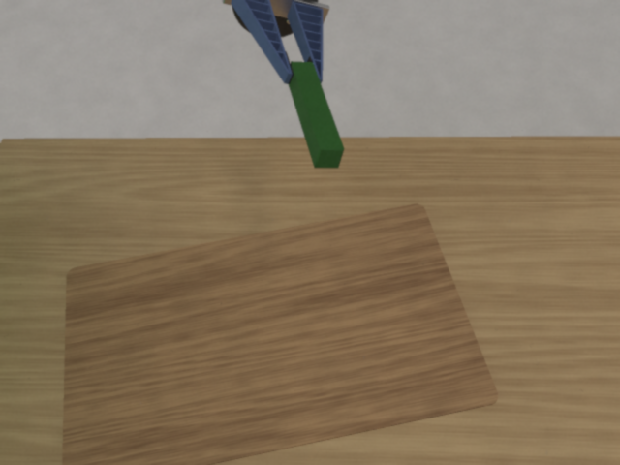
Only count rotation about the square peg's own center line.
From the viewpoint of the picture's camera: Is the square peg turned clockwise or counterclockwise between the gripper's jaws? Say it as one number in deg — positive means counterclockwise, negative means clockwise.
9.6
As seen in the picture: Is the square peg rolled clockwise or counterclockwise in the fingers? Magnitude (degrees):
Counterclockwise, 9.6 deg
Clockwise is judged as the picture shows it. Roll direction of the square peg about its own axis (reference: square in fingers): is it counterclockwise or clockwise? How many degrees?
Counterclockwise, 9.6 deg
